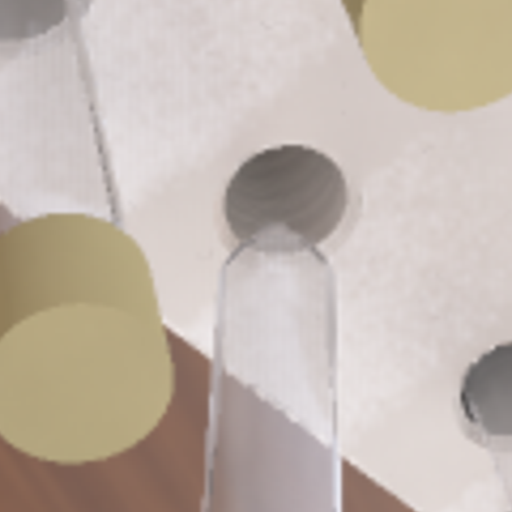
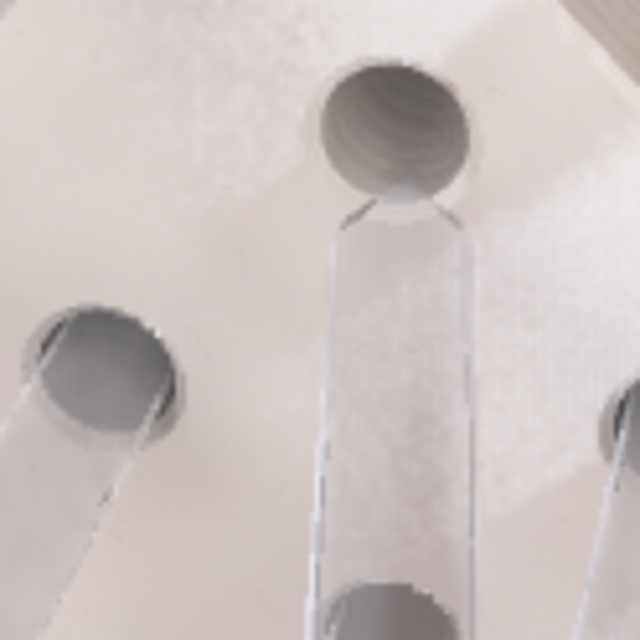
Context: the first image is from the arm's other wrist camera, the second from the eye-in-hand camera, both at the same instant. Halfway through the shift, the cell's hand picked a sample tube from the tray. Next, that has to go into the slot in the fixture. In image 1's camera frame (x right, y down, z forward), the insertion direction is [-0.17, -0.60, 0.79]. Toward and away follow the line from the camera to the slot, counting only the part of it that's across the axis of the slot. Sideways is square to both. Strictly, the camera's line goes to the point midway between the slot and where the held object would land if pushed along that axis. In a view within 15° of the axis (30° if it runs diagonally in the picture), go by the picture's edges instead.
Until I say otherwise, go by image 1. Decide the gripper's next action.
Tilt the sample tube's rear end 9° to the right and 5° further from the camera, pivoting on its leading end. Shift the sample tube 2 mm to the right and 2 mm further from the camera. Then slide it straight in.
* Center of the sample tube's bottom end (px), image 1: (277, 235)
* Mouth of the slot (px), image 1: (287, 207)
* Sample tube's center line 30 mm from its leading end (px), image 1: (273, 425)
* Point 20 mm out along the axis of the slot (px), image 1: (327, 329)
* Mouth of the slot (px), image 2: (391, 140)
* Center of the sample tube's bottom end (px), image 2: (402, 197)
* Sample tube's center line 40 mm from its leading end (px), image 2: (396, 517)
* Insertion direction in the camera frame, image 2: [0.17, -0.52, 0.84]
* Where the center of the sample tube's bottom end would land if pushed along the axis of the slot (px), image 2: (418, 157)
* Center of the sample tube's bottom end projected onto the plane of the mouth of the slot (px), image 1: (265, 197)
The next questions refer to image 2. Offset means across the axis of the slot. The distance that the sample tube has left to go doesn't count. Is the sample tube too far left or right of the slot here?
right
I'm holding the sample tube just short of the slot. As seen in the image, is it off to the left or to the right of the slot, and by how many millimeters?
To the right, 2 mm
